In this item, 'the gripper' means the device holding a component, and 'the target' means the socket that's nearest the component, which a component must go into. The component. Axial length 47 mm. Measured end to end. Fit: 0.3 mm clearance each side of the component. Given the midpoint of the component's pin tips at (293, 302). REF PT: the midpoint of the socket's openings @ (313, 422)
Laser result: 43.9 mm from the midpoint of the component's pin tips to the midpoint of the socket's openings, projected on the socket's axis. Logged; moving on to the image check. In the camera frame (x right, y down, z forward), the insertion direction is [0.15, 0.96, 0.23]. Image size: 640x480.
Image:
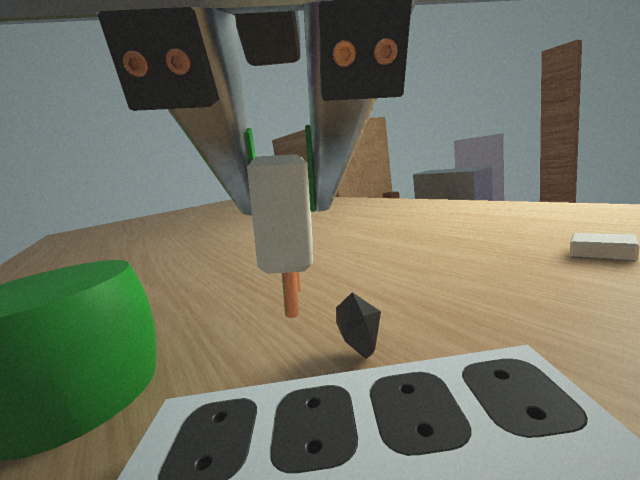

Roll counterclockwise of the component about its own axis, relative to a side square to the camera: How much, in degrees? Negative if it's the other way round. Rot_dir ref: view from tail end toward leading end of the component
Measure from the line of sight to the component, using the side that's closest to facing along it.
-5

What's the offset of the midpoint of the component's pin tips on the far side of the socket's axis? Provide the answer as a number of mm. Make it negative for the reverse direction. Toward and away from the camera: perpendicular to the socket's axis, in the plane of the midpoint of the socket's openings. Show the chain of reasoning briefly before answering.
Leading end at (293, 302), socket at (313, 422)
Gap along the axis ≈ 43.9 mm
Pushed straight in, it lands at (314, 412)
Its miss has a component of 9.5 px away from the camera
Scale that way ≈ 2.14 px/mm
Offset = 9.5 / 2.14 = 4.4 mm
Final answer: 4.4

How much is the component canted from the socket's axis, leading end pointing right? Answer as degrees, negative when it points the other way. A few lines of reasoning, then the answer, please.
Leading end at (293, 302)
30 mm back along its center line: (286, 212)
If it were straight, that would be at (277, 213)
The difference has a component of 9.2 px right
At about 3.24 px/mm, that's 9.2 / 3.24 = 2.8 mm
Its tail end leans asin(2.8 / 30) = 5° that way, so its leading end points left
Final answer: -5
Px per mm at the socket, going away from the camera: 2.2
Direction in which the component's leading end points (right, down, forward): [0.05, 0.97, 0.23]
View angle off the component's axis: 66 deg
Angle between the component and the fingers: 19 deg
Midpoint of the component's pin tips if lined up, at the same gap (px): (292, 308)
